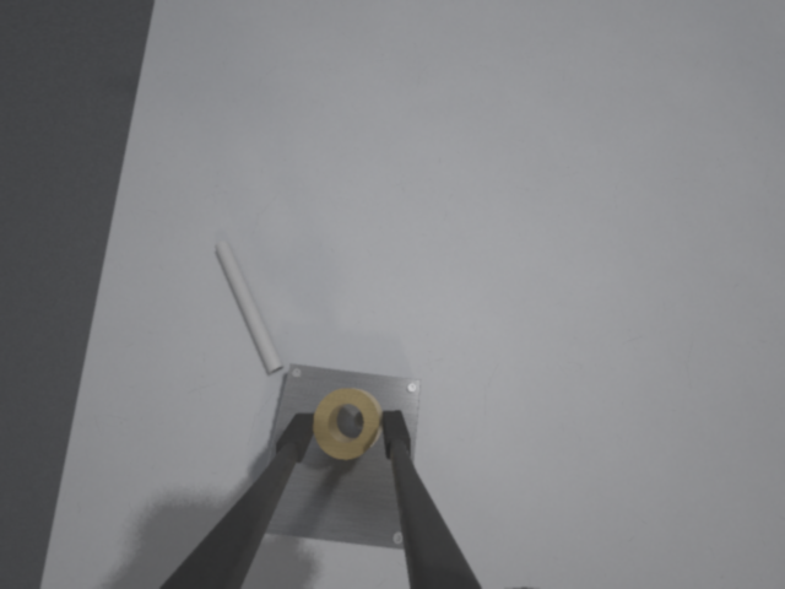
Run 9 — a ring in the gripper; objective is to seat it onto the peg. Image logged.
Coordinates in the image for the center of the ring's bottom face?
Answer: (353, 420)
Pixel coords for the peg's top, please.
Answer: (362, 420)
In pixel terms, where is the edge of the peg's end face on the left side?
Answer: (356, 420)
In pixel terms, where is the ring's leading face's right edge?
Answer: (383, 420)
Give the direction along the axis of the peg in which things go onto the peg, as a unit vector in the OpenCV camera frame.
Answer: [-0.07, 0.36, 0.93]
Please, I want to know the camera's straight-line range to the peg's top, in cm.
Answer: 19.0 cm
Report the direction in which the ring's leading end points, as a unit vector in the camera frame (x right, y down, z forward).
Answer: [0.09, 0.28, 0.96]
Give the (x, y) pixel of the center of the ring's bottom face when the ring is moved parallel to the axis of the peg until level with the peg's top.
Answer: (353, 420)
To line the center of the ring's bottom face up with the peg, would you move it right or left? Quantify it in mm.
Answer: right, 4.8 mm
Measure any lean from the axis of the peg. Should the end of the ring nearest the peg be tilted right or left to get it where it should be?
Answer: left
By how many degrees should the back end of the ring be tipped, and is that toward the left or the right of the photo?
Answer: 9°, toward the right.
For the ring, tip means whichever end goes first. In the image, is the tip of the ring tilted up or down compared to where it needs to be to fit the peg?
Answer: up
